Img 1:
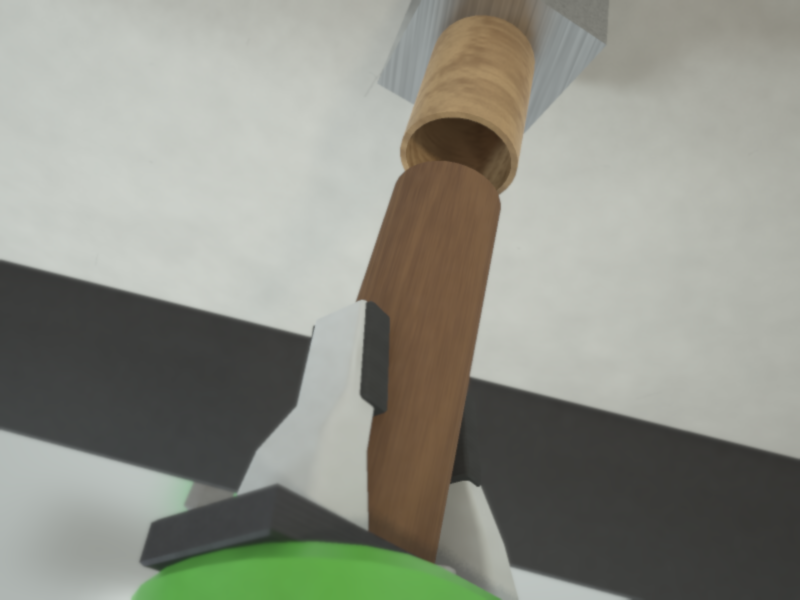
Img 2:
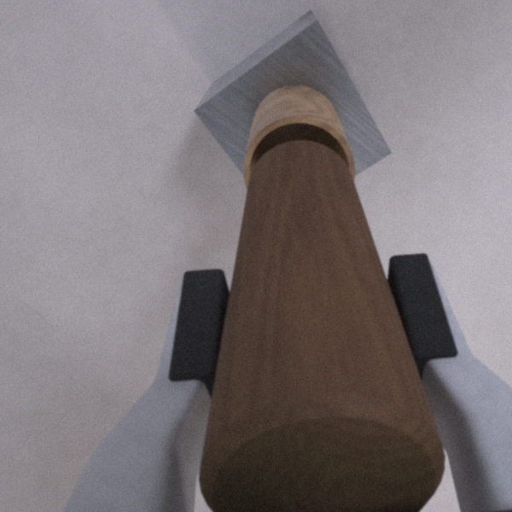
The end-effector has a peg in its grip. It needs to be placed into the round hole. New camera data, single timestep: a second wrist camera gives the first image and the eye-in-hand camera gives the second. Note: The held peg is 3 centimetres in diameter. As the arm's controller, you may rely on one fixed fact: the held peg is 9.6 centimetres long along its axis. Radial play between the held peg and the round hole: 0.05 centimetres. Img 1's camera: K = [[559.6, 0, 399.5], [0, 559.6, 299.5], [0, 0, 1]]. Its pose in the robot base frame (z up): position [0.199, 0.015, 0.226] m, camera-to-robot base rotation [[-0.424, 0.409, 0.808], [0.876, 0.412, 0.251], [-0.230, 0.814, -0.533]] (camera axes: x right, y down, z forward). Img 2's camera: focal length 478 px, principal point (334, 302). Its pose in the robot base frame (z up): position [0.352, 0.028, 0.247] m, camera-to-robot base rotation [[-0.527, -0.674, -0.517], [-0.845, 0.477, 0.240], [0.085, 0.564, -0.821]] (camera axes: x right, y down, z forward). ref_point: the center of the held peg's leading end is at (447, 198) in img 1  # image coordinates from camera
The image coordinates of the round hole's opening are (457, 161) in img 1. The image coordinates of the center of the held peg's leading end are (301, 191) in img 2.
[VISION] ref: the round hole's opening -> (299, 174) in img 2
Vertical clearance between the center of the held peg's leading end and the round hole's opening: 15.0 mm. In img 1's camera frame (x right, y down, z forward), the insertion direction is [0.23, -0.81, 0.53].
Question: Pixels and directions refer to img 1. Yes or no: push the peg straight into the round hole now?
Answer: Yes. It's lined up and straight, so slide it straight in.
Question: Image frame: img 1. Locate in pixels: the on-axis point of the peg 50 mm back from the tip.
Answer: (406, 354)
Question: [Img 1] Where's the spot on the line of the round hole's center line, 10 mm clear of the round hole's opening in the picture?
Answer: (451, 185)
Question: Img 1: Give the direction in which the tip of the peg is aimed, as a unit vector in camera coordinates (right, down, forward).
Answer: [0.23, -0.81, 0.53]
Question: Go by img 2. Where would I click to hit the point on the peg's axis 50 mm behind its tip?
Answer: (309, 286)
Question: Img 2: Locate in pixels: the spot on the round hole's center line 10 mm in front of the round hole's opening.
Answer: (300, 186)
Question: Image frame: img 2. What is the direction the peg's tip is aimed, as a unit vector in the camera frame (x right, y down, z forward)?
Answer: [-0.09, -0.56, 0.82]
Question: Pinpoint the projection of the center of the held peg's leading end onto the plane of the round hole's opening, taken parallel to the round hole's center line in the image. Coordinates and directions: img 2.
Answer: (300, 173)
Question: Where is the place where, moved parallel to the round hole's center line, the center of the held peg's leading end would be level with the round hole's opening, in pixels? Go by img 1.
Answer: (456, 161)
